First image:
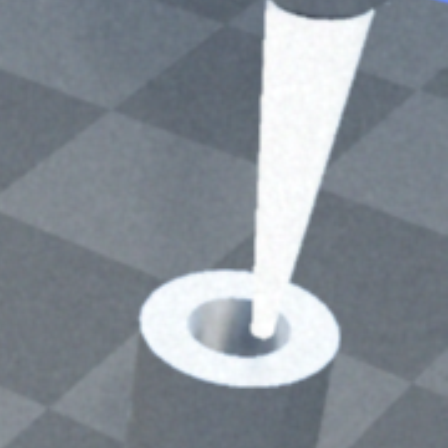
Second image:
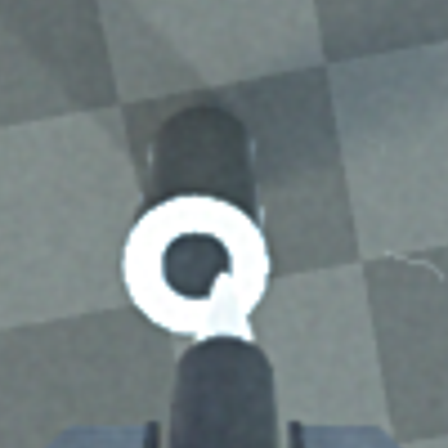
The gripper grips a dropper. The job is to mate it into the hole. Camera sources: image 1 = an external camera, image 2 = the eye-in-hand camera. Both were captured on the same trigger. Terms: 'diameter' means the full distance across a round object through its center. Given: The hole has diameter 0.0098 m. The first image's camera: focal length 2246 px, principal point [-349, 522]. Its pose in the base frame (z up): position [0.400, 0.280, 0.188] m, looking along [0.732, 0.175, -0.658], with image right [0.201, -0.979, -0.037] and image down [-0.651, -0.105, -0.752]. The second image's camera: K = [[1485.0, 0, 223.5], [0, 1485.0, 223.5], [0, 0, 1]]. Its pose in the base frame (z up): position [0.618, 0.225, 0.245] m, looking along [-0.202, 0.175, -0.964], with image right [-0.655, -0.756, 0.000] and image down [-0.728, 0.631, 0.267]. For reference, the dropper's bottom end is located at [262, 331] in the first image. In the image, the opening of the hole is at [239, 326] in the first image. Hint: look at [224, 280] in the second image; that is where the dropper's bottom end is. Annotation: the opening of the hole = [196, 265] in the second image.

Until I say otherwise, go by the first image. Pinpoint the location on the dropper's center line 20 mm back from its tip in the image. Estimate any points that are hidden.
[295, 143]
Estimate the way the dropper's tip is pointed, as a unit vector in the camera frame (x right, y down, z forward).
[0.04, 0.75, 0.66]
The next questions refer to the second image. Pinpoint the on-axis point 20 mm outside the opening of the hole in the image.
[193, 316]
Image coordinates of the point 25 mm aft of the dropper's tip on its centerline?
[224, 348]
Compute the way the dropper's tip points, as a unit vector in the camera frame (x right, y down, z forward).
[0.00, -0.27, 0.96]
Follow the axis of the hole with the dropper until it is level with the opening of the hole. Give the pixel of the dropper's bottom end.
[224, 275]
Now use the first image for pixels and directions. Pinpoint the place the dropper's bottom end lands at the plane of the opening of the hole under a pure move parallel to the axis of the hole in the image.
[259, 350]
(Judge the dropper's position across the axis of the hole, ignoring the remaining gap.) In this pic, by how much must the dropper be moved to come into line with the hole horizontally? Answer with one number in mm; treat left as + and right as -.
+2.2 mm
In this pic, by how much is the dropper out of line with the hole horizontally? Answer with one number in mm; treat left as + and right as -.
-2.2 mm
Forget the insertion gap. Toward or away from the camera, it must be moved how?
Away from the camera
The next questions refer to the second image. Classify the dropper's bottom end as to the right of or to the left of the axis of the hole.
right
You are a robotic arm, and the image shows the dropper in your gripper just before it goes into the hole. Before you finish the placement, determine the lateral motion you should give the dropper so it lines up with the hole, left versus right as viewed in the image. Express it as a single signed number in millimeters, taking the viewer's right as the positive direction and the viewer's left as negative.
-3.6 mm
